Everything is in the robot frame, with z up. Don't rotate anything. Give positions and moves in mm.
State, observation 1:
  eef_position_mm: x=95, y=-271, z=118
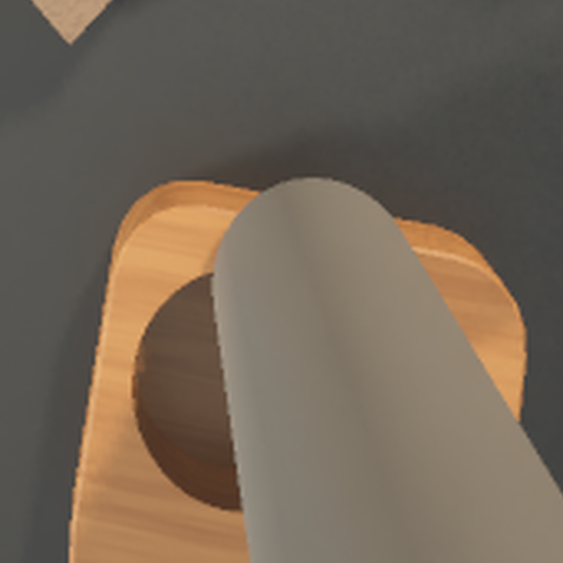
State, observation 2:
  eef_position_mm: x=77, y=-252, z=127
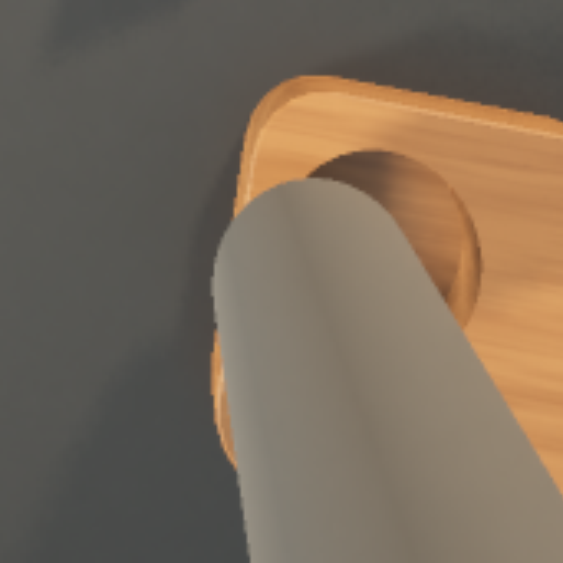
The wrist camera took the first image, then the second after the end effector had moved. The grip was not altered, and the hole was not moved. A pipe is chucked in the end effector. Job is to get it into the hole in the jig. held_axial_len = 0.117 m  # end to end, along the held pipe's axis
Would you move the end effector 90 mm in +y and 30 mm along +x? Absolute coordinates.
x=107, y=-162, z=127

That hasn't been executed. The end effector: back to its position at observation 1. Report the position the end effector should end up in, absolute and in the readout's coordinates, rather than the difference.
x=95, y=-271, z=118
